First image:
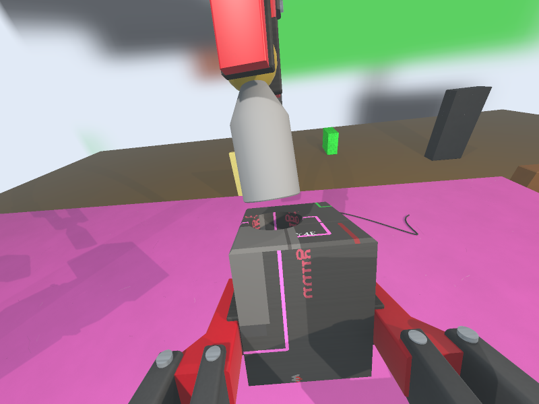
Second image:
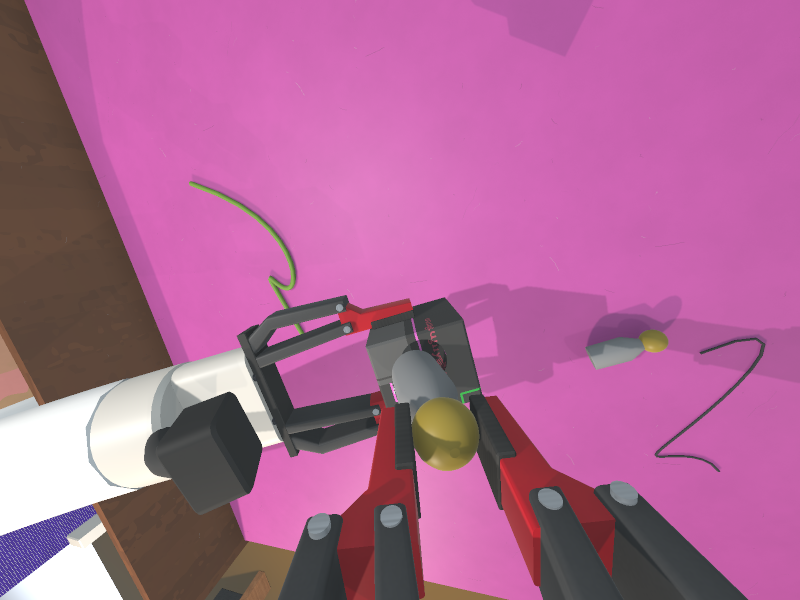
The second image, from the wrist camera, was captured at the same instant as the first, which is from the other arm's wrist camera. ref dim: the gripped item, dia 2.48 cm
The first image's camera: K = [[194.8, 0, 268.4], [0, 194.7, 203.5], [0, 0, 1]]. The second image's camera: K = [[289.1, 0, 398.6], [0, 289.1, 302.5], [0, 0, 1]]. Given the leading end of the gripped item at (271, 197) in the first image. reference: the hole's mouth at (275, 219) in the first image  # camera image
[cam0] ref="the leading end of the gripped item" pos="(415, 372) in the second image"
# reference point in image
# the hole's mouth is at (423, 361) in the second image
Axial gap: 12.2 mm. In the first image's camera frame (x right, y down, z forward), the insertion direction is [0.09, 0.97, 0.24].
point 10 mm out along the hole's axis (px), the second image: (425, 369)

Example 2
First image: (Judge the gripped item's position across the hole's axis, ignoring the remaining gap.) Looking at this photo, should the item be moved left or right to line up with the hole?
It should be moved right.

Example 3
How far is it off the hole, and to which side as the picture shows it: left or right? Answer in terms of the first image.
1 mm to the left
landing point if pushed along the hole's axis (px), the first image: (274, 223)
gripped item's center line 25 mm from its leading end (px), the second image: (425, 393)

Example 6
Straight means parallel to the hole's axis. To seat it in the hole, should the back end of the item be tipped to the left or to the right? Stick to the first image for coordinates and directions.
right

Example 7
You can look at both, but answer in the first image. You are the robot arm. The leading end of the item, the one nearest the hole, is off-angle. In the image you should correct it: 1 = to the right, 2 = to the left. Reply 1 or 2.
2

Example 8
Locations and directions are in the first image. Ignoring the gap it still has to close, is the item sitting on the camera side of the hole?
Yes

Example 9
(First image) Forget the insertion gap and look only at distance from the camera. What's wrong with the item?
Too close to the camera.
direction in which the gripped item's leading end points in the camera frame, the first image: [0.16, 0.98, 0.11]

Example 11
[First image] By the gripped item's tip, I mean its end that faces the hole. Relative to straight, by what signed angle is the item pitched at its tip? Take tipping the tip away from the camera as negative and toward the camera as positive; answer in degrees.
+7°

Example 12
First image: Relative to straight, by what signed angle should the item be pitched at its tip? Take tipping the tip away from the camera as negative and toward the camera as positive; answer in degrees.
-7°
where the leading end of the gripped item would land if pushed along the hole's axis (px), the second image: (413, 362)
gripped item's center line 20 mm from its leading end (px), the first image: (264, 151)
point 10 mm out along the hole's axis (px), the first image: (273, 199)

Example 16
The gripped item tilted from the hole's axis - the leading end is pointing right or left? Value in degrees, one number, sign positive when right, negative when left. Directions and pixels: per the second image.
-7

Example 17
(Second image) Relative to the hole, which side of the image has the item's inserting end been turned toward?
Left
